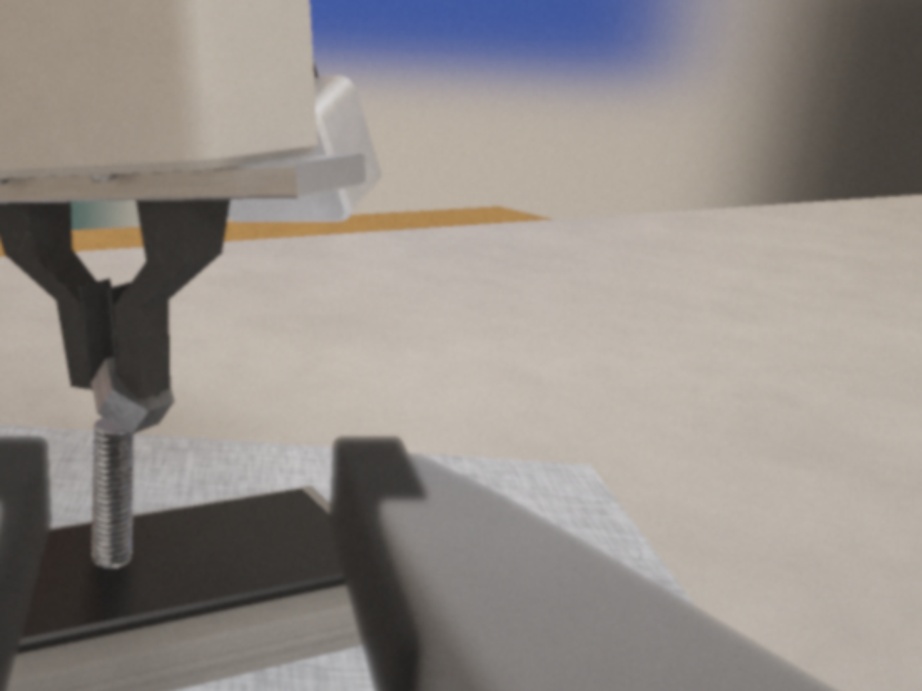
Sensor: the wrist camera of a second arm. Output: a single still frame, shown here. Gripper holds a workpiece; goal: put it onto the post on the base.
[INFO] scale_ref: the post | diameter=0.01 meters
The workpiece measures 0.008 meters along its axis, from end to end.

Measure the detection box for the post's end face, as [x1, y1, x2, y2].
[93, 415, 134, 432]
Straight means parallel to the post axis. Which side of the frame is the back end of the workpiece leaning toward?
Right
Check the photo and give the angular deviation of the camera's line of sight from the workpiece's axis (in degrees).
50
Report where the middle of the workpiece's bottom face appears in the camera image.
[124, 404]
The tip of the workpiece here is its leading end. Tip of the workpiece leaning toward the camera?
No
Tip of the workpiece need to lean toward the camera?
Yes
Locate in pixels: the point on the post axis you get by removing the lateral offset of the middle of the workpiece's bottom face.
[114, 400]
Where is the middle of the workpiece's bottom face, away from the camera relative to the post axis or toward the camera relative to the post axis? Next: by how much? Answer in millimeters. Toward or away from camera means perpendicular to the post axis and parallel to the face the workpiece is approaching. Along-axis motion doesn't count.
2.3 mm toward
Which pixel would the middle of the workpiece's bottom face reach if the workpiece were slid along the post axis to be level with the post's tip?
[124, 427]
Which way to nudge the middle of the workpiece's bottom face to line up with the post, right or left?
left
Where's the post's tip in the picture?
[114, 423]
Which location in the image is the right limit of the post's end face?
[134, 423]
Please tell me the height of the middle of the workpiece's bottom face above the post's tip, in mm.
5.8
